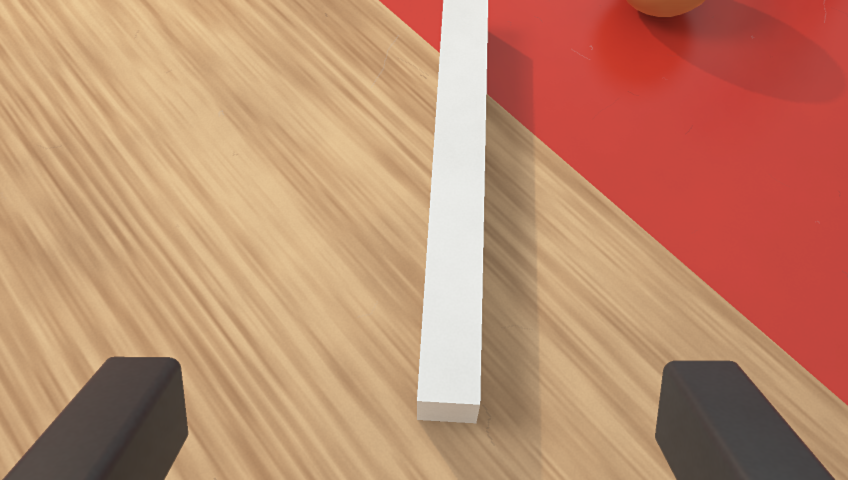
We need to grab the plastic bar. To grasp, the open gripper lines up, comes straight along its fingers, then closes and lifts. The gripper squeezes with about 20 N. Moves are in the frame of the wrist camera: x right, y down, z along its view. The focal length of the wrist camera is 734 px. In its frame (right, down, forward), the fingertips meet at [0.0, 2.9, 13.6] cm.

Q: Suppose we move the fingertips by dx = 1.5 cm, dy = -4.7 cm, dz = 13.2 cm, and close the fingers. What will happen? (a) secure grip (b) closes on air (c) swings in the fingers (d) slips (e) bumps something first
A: a

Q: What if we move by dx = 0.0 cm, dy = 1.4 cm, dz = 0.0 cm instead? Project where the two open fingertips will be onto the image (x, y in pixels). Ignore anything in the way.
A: [187, 471] and [656, 474]
